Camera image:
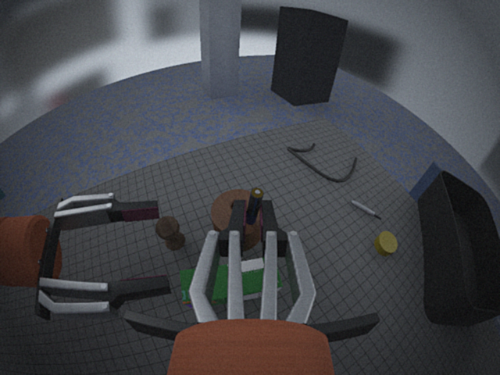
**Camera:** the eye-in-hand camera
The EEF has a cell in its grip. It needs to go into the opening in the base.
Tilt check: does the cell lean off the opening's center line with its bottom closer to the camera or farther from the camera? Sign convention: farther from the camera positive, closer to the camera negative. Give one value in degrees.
1.2
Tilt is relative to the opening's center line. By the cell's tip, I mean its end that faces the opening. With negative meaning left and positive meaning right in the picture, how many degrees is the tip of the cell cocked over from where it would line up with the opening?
-4.1°
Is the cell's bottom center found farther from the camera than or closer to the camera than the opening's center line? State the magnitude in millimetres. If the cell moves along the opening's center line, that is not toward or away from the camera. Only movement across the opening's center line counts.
Closer, 19.1 mm
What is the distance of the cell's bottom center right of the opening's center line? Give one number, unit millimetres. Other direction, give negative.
13.9
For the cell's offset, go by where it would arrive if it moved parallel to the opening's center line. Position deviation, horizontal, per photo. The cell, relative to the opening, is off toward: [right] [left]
Right
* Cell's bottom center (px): [250, 220]
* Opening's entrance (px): [236, 205]
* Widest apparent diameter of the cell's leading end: 11 px
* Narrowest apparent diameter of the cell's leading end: 9 px
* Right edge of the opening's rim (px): [243, 205]
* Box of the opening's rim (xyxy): [230, 200, 243, 210]
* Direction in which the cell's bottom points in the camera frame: [-0.13, 0.62, 0.77]
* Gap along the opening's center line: 3.6 mm
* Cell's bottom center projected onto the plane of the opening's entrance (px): [250, 222]
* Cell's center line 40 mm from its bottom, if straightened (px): [253, 194]
